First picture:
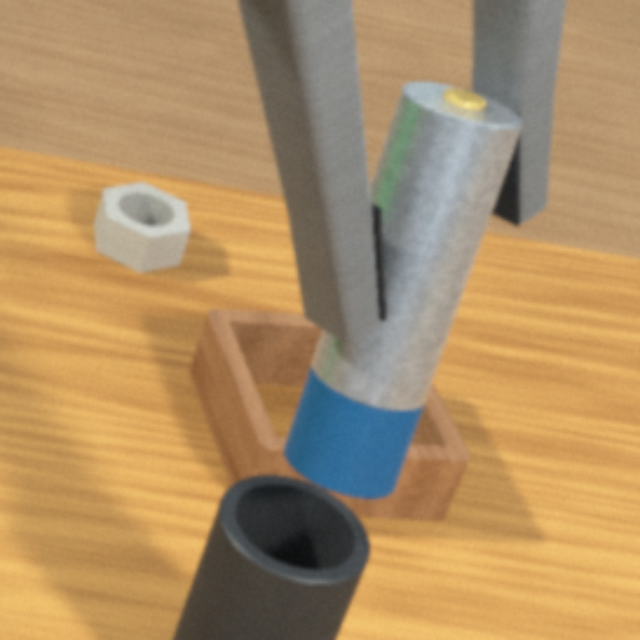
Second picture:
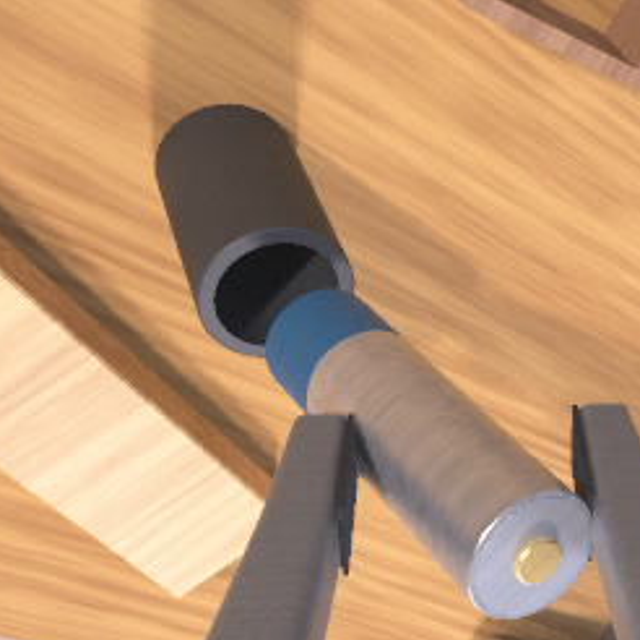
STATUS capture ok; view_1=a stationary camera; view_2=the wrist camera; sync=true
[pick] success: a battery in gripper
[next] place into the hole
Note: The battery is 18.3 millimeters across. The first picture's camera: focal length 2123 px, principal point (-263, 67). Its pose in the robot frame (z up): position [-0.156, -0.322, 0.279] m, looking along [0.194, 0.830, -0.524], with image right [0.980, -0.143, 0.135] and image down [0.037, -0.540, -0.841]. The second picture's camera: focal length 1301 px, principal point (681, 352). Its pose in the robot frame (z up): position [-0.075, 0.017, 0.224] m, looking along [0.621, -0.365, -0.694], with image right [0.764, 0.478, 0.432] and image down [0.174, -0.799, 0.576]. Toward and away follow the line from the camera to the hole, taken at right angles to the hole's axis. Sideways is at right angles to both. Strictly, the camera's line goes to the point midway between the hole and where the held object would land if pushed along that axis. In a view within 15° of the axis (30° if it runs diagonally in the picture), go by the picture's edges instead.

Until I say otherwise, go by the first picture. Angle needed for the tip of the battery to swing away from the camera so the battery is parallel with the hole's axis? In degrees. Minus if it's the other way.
+13
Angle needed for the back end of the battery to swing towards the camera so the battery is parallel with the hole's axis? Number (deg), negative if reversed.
+13
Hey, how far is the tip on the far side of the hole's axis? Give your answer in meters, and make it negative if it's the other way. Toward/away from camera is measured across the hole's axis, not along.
+0.003
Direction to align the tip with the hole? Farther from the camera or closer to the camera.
Closer
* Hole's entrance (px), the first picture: (295, 526)
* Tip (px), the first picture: (338, 470)
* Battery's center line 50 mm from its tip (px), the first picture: (432, 191)
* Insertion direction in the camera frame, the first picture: [-0.14, 0.84, 0.52]
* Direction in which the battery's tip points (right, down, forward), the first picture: [-0.20, 0.93, 0.32]
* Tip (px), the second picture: (320, 341)
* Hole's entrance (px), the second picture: (278, 295)
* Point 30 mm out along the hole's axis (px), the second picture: (322, 408)
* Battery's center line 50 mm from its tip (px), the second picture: (475, 497)
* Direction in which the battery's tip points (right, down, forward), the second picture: [-0.60, -0.42, 0.69]
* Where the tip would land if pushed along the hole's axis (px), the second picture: (303, 299)
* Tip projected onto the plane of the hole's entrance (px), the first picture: (317, 524)
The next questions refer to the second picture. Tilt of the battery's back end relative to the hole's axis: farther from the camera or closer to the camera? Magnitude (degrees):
Closer, 6 deg
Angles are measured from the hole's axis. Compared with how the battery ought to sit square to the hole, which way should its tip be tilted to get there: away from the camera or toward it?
Toward it
